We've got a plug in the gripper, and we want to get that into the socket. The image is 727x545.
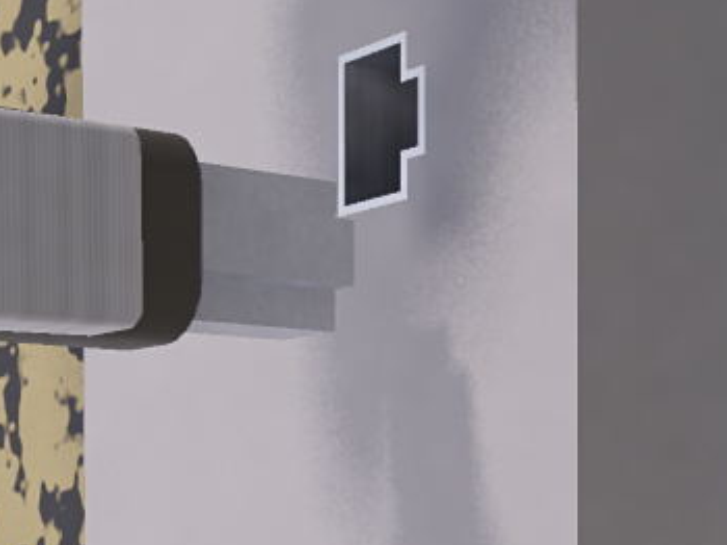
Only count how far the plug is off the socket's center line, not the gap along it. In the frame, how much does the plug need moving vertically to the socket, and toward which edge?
11.4 mm, toward the top edge
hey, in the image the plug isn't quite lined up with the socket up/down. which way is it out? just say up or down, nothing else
down
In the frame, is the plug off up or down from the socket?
down
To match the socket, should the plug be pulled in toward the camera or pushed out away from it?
Pushed out
